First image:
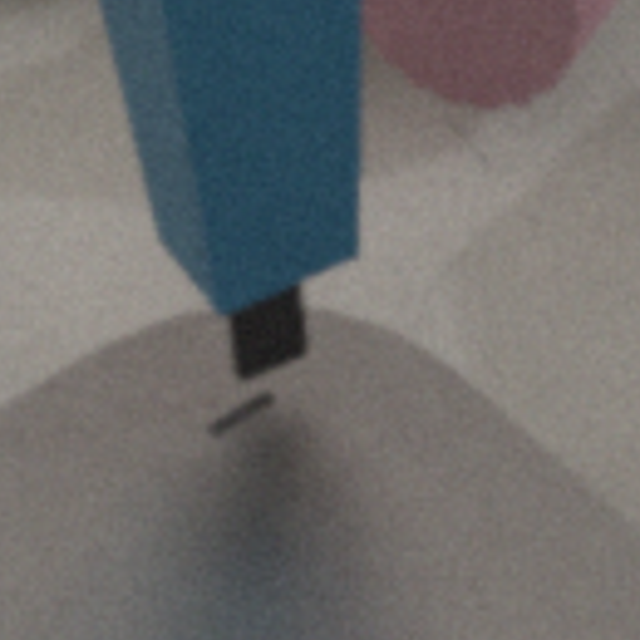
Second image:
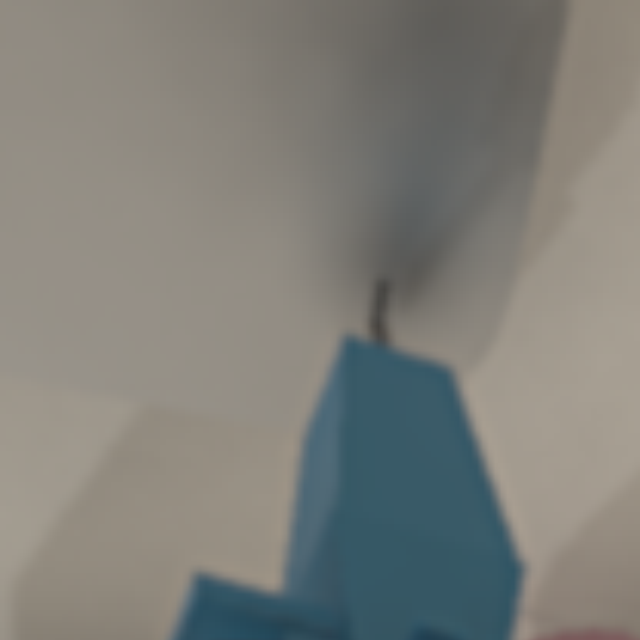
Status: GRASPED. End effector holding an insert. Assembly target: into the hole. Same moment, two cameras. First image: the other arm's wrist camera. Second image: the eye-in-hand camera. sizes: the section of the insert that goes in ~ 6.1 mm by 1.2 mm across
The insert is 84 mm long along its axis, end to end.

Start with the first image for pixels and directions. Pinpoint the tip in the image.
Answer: (271, 364)
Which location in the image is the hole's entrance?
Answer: (241, 413)
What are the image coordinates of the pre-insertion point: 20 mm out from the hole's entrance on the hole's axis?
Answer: (237, 208)
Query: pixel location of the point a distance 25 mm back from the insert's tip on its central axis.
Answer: (238, 81)
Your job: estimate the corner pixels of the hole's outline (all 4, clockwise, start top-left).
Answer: (204, 427), (266, 390), (277, 400), (215, 437)
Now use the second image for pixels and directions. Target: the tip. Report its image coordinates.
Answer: (373, 349)
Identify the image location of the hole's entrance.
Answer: (379, 307)
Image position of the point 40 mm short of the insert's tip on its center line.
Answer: (389, 580)
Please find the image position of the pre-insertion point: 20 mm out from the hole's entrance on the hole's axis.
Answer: (363, 406)
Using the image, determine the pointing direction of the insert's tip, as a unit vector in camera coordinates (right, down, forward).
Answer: [-0.10, -0.24, 0.97]
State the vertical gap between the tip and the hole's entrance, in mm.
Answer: 3.1 mm
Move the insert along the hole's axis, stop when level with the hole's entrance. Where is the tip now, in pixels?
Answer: (375, 335)
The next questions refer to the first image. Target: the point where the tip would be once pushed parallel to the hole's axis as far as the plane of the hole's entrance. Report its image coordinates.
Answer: (272, 394)
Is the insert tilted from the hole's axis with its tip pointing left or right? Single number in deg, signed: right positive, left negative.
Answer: 5
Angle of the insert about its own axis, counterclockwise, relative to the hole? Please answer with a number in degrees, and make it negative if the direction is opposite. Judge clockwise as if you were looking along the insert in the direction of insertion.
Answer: -11
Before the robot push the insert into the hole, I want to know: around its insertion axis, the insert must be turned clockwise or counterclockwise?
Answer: Counterclockwise
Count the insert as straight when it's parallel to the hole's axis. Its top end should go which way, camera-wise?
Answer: Toward the camera.
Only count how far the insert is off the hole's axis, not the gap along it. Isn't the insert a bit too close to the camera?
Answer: No
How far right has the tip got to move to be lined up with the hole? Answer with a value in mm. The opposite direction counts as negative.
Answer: -2.5
